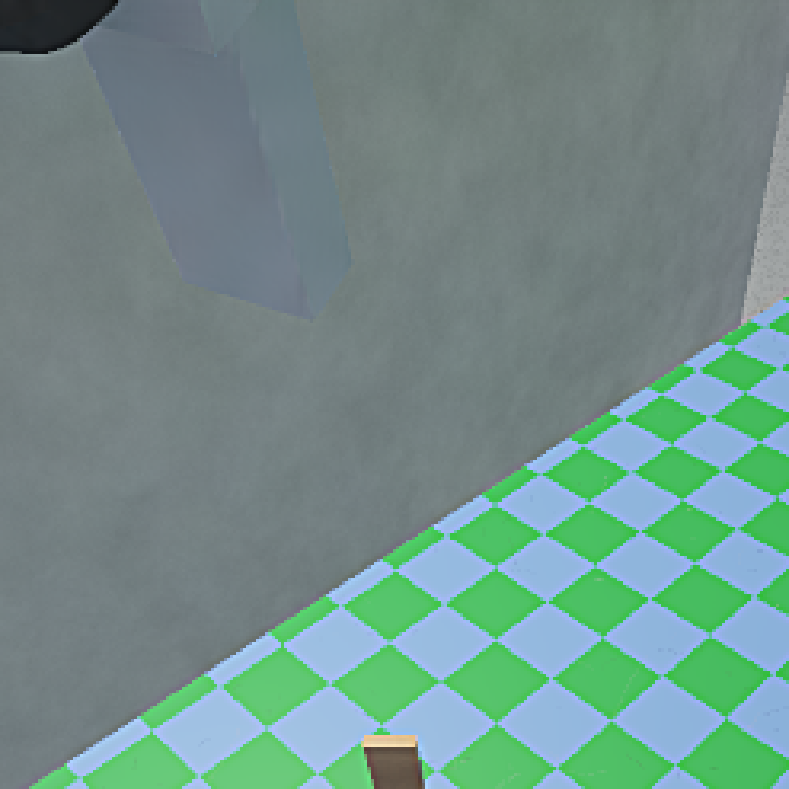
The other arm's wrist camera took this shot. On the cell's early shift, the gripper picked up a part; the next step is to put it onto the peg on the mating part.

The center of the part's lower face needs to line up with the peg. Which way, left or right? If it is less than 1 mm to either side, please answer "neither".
Right

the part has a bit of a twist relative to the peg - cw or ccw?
cw

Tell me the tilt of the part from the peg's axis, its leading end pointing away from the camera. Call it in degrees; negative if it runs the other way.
14

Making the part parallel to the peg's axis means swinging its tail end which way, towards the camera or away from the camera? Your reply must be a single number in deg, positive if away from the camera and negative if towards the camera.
14
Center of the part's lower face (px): [269, 274]
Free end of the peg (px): [389, 740]
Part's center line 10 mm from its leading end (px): [224, 138]
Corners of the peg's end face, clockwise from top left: [363, 734], [417, 734], [416, 746], [362, 747]

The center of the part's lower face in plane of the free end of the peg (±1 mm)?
No
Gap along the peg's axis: 56.9 mm
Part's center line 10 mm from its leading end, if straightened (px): [233, 117]
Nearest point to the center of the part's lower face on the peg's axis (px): [293, 272]
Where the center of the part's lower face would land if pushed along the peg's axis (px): [375, 742]
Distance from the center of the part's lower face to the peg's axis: 1.8 mm
